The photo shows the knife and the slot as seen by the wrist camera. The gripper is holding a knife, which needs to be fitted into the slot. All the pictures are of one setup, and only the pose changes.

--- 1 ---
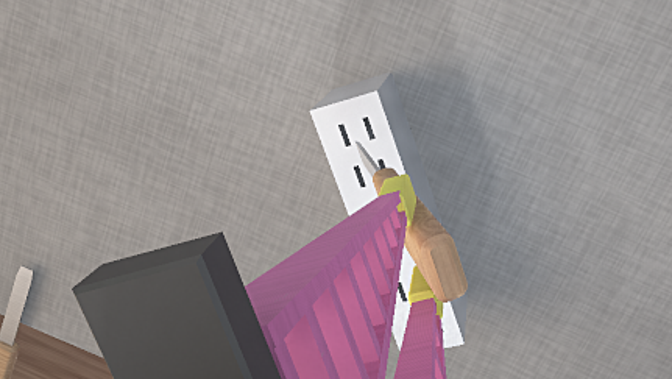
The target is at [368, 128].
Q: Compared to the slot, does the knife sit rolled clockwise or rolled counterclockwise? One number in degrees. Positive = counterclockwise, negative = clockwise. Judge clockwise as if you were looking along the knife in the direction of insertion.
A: 0
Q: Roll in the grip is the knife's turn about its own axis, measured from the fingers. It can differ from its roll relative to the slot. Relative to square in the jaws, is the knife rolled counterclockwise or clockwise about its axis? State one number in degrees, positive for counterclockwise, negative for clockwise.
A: 1
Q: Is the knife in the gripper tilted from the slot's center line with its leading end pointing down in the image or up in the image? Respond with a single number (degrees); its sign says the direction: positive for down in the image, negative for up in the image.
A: 5
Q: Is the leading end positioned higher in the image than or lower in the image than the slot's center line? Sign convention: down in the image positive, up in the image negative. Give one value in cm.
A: 0.27
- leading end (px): [358, 149]
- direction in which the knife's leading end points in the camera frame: [-0.25, -0.18, 0.95]
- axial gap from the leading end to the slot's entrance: 2.52 cm

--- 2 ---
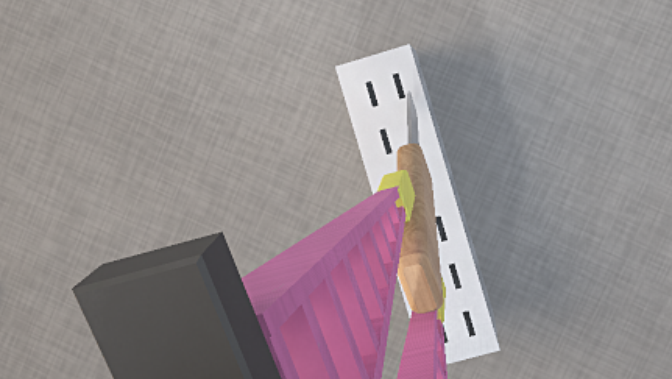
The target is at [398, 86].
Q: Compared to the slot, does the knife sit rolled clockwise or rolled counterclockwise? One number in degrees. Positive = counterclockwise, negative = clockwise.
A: 0
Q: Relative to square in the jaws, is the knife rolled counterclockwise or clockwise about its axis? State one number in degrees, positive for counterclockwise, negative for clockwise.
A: 0
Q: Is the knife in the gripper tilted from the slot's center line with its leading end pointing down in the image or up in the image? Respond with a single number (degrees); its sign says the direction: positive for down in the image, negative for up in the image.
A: -21
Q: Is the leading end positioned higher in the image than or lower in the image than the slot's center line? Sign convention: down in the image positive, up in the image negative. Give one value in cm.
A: 0.63
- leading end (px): [411, 99]
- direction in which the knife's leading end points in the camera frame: [-0.02, -0.38, 0.92]
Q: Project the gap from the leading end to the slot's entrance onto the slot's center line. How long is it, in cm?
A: Can't tell exactly from nearly end-on: about 0.00 to 1.60 cm. A look from the side would help.

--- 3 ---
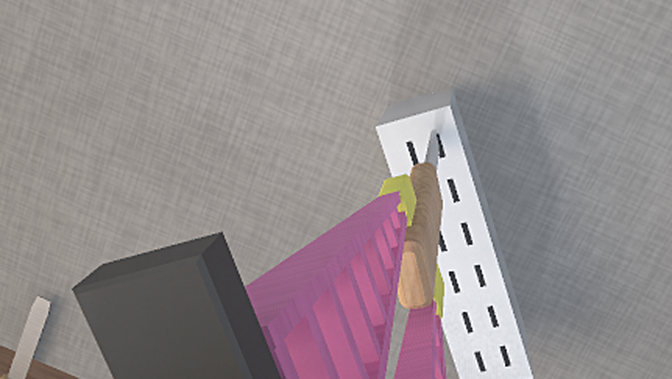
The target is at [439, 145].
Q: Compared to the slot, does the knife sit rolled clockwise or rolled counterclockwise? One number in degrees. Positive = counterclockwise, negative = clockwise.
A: -5
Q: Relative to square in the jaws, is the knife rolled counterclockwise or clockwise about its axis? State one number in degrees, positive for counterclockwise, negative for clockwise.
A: -5
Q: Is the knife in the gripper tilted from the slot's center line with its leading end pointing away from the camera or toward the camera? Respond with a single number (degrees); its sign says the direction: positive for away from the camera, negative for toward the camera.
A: 0
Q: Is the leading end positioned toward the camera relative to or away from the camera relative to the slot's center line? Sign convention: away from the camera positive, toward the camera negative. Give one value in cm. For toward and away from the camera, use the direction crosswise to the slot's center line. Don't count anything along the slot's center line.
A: -0.40
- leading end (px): [436, 137]
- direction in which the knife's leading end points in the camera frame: [0.08, -0.23, 0.97]
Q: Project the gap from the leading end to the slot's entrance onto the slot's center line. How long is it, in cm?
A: Can't tell exactly at this size: about 0.00 to 1.30 cm. A closer look would settle it.

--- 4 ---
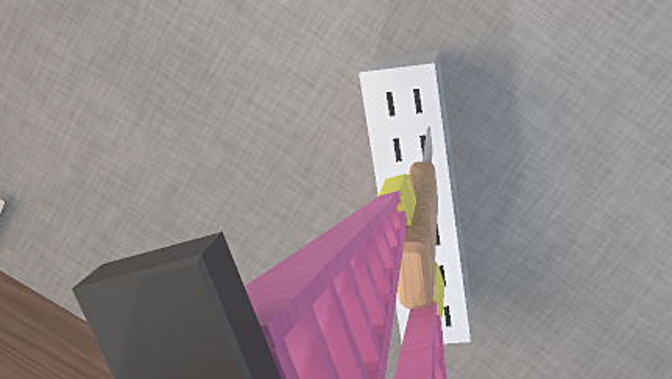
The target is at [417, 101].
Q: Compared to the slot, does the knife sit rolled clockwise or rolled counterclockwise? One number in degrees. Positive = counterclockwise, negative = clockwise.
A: -2
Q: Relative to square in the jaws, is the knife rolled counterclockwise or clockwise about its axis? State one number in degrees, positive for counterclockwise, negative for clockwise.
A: -12
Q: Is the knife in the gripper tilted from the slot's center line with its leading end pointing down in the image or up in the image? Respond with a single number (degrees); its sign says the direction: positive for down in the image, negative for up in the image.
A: 0
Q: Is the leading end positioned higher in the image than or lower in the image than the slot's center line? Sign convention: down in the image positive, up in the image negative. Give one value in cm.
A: 1.43
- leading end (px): [430, 135]
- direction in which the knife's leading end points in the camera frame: [0.06, -0.24, 0.97]
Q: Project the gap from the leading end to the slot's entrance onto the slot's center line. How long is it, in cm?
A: Can't tell exactly from nearly end-on: about 0.00 to 2.30 cm. A look from the side would help.

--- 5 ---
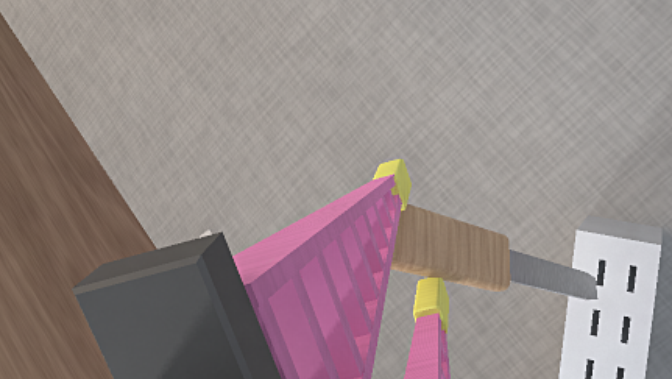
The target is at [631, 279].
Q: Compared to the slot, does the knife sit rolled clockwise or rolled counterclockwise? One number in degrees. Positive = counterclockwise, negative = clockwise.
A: 18
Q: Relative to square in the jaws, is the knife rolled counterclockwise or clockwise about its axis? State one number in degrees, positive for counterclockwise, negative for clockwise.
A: 11
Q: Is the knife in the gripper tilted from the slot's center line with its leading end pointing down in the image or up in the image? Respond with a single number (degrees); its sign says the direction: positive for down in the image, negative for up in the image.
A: 18
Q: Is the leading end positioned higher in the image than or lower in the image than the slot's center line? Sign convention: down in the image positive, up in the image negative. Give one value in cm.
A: -0.11
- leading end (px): [595, 288]
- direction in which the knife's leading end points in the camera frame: [0.69, 0.32, 0.66]
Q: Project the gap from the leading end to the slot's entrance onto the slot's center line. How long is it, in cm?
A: Can't tell exactly from nearly end-on: about 0.80 to 3.90 cm. A look from the side would help.

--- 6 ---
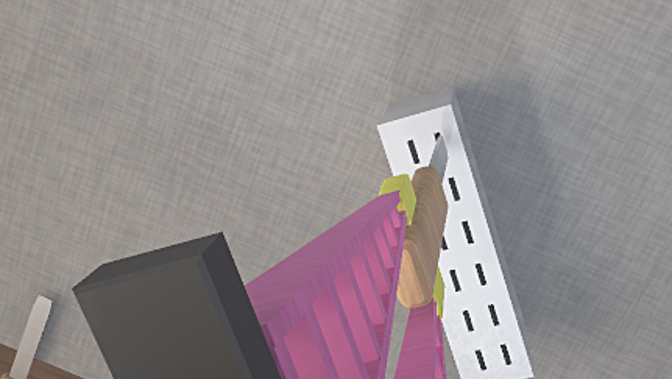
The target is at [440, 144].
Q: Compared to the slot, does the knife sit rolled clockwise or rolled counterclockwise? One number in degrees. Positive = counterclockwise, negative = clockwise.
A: 0
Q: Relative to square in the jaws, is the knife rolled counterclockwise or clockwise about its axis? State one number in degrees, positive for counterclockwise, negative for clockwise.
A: 0
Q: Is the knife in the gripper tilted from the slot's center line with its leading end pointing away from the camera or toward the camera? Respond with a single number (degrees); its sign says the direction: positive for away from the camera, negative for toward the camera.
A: 1
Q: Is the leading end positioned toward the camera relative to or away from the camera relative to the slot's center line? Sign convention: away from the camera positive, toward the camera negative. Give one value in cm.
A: -0.11
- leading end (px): [444, 144]
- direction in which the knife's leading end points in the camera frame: [0.12, -0.21, 0.97]
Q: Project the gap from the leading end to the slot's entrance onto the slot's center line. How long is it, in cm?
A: Can't tell exactly at this size: about 0.00 to 1.40 cm. A closer look would settle it.

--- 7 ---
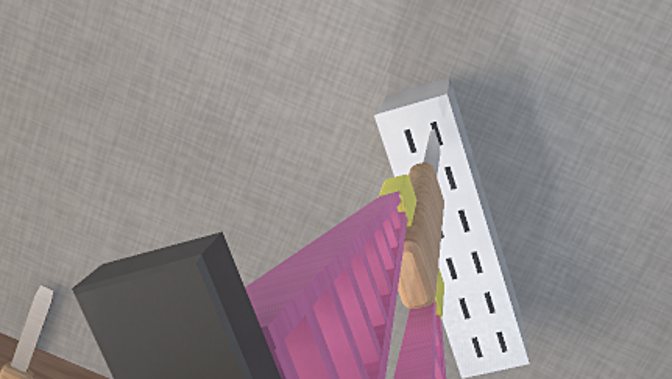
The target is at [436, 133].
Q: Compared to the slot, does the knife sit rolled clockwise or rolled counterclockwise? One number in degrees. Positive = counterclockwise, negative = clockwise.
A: 0
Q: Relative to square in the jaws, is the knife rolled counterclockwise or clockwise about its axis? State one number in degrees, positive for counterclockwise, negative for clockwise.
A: 0
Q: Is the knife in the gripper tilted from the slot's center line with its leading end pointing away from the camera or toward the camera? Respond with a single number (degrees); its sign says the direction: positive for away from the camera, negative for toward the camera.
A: 0
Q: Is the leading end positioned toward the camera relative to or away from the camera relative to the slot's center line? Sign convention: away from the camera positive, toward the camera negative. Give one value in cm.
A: 0.00
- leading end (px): [436, 137]
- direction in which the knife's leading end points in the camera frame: [0.08, -0.23, 0.97]
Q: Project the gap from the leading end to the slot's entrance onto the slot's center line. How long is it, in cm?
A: Can't tell exactly at this size: about 0.00 to 1.90 cm. A closer look would settle it.

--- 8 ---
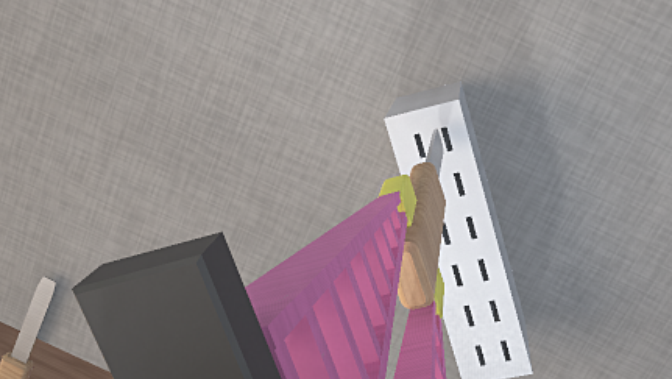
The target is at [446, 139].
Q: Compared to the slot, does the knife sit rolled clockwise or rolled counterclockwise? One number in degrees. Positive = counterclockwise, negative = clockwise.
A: 2
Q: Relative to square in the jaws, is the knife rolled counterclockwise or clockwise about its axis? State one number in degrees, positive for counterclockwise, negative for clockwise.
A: 0
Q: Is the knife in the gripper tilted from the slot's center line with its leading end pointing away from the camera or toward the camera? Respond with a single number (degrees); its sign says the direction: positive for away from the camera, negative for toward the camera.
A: 0
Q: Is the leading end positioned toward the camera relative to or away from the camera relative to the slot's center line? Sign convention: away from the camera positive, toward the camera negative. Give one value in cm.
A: -0.14
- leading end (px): [439, 136]
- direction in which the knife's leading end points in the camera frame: [0.10, -0.24, 0.97]
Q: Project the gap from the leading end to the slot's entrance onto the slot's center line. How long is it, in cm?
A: Can't tell exactly at this size: about 0.00 to 1.50 cm. A closer look would settle it.
